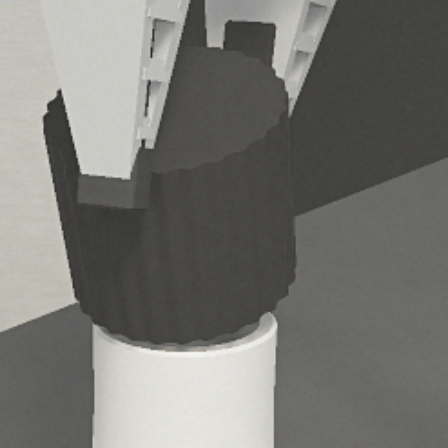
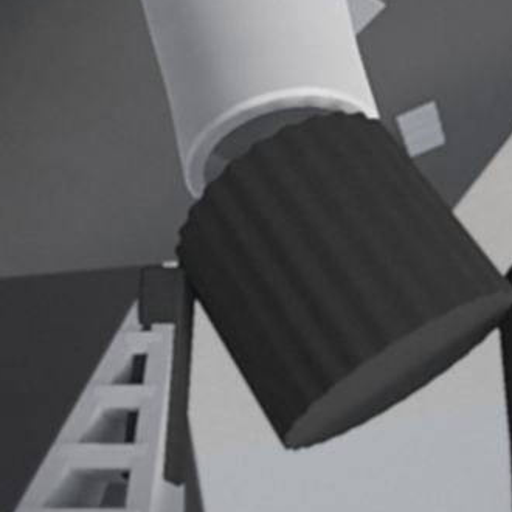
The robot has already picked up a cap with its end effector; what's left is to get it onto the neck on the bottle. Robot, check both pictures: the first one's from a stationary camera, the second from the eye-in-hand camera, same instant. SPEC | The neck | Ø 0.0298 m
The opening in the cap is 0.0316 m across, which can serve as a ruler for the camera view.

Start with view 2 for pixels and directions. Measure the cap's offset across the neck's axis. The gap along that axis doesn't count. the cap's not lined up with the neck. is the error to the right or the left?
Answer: to the left
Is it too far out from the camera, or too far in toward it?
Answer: Too far out from the camera, 0.7 mm.
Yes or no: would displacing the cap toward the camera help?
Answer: Yes
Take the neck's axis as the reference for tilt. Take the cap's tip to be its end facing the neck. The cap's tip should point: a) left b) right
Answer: b
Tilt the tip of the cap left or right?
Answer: Right
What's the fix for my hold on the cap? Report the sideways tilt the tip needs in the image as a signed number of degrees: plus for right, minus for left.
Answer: 18°
